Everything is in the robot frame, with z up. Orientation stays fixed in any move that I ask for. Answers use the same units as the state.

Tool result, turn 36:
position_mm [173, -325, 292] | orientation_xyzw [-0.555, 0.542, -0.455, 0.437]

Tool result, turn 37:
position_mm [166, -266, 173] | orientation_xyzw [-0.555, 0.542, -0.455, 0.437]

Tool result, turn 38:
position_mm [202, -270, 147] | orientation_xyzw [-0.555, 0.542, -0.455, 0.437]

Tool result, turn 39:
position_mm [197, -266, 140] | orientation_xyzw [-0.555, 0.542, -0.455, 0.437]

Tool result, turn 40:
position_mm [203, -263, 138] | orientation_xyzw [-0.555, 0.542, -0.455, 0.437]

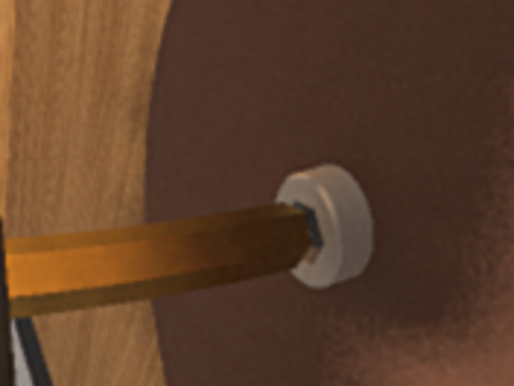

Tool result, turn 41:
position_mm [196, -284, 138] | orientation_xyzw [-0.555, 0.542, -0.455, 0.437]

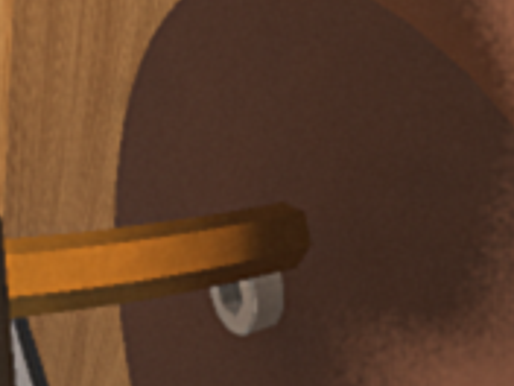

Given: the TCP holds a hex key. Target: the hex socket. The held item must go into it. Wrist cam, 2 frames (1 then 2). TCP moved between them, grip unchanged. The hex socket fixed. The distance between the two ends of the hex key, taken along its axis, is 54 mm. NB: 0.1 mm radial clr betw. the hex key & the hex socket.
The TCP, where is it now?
[196, -284, 138]

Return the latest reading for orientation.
[-0.555, 0.542, -0.455, 0.437]
